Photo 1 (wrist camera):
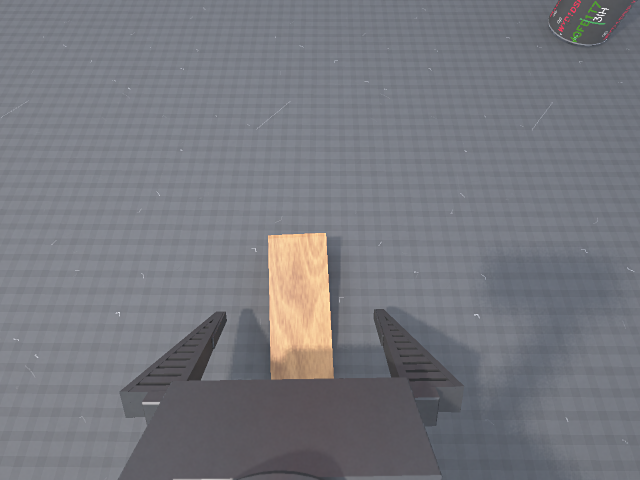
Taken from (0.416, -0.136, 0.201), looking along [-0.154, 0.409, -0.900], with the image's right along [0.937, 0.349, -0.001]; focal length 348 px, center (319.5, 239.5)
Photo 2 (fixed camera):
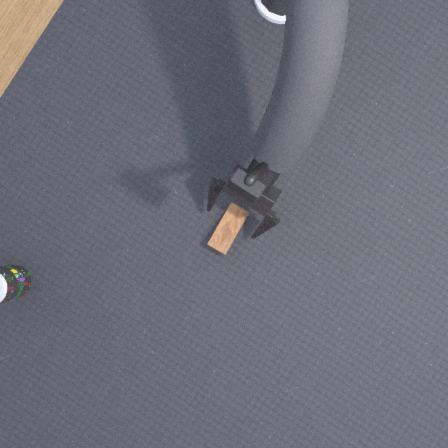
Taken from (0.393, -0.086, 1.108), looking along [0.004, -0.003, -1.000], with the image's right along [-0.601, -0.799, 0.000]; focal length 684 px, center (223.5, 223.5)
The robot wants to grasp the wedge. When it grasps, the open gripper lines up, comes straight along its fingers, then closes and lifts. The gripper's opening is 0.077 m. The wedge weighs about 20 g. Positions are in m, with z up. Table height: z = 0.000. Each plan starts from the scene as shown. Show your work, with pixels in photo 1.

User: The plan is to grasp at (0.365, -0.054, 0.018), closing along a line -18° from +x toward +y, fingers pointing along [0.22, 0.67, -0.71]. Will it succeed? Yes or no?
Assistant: Open fingertips: (241, 196) and (339, 268)
Their height above the table: 0.018 m
Way in: clear.
The fingers overlap it by 0.009 m from their tips.
They meet a corner or a slope.
That's too steep for friction to hold.
Answer: No

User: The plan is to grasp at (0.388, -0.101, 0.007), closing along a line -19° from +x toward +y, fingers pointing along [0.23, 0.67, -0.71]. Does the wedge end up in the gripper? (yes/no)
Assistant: Open fingertips: (245, 282) and (349, 370)
Their height above the table: 0.007 m
Way in: clear.
The fingers overlap it by 0.009 m from their tips.
They meet a corner or a slope.
That's too steep for friction to hold.
Answer: no

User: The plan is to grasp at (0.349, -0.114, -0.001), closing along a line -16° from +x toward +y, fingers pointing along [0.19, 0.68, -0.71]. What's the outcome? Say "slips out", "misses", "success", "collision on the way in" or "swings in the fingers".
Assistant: Open fingertips: (176, 286) and (275, 365)
Their height above the table: -0.001 m
Way in: a finger hits the wedge at (271, 380).
Answer: collision on the way in

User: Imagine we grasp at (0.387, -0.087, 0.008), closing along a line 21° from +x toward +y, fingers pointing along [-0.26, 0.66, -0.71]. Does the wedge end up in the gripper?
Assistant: Open fingertips: (233, 300) and (369, 298)
Their height above the table: 0.008 m
Way in: clear.
The fingers overlap it by 0.008 m from their tips.
Width at the pads: 0.033 m
Once gripped, the pads press on it head-on.
Weight: about 20 g
Center of mass: (299, 290)
The pads can hold that.
Answer: Yes
